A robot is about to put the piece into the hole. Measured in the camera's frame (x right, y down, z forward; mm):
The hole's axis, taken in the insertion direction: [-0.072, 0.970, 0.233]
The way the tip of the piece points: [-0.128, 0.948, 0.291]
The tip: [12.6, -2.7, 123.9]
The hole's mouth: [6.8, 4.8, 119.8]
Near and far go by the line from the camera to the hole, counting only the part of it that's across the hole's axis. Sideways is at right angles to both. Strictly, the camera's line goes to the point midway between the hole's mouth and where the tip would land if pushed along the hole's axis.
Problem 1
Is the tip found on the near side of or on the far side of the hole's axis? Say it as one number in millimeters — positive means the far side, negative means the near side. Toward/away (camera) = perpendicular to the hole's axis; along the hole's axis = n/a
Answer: +6.2
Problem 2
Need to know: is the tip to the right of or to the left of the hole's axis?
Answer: right
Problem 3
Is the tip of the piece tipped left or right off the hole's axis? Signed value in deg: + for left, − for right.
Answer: +4
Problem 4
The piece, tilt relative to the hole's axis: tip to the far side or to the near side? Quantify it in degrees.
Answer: far side, 3 degrees
